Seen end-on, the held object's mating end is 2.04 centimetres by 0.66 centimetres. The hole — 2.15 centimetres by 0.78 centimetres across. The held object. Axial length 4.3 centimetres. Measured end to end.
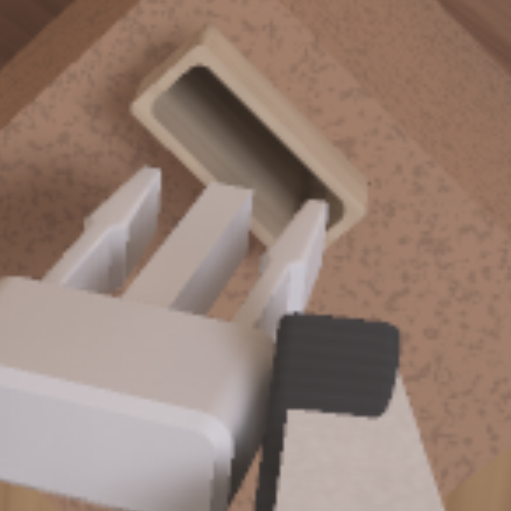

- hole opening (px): (248, 160)
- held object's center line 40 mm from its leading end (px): (78, 426)
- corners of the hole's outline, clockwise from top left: (144, 109), (200, 58), (351, 211), (294, 258)
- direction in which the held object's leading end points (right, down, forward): [0.28, -0.29, 0.92]
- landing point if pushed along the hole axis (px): (240, 179)
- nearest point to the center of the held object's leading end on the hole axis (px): (239, 195)
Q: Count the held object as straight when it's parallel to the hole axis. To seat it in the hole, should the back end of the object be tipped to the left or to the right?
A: right
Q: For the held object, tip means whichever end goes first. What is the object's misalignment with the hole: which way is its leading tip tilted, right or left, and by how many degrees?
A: Right, 10 degrees
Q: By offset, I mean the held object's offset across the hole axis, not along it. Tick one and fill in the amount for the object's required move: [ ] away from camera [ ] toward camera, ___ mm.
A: Toward camera, 2.2 mm
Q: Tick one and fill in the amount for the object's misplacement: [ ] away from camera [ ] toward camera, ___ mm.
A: Away from camera, 2.2 mm
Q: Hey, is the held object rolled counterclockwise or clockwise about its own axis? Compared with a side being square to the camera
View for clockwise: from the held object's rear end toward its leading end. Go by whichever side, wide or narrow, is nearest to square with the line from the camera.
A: counterclockwise
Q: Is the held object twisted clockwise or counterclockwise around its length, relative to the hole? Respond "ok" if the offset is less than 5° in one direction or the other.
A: counterclockwise
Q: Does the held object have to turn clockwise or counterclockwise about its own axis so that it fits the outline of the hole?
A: clockwise
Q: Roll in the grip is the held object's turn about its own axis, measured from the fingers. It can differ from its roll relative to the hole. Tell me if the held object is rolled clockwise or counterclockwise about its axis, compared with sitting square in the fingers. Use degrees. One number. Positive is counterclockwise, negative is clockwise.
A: -1
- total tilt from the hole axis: 10°
